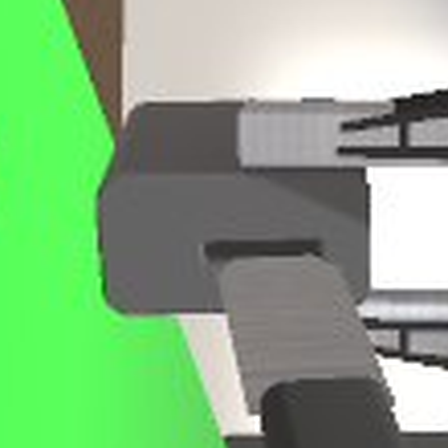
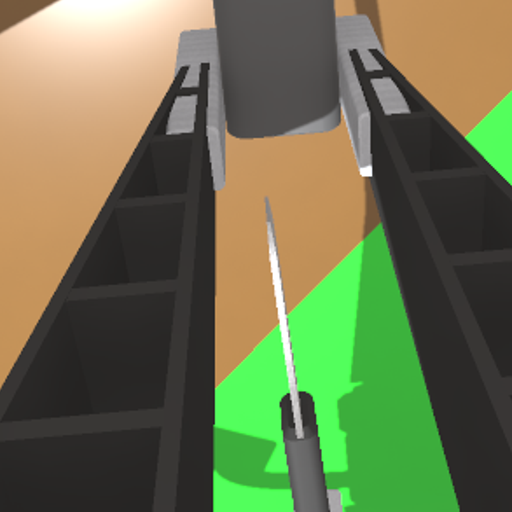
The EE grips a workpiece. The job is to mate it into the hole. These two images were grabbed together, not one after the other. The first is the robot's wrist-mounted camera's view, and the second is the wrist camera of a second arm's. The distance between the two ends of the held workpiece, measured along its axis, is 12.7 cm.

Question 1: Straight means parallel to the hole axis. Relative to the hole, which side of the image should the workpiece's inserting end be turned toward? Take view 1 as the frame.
Right
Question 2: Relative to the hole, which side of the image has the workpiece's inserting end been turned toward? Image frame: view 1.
Left
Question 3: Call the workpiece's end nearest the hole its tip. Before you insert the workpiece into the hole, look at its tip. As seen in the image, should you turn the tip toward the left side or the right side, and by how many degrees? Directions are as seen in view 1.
The right side, 5.7 degrees
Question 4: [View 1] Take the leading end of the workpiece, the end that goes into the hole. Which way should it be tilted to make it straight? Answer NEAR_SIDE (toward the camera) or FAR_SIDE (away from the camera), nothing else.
FAR_SIDE
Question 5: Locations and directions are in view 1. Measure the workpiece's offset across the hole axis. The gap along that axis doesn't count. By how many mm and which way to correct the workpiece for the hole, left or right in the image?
2.0 mm left
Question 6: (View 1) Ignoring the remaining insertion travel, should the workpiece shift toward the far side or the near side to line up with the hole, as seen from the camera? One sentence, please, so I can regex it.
It should shift toward the far side.
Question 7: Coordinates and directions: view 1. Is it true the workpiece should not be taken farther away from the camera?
No
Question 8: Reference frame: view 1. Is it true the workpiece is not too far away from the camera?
Yes
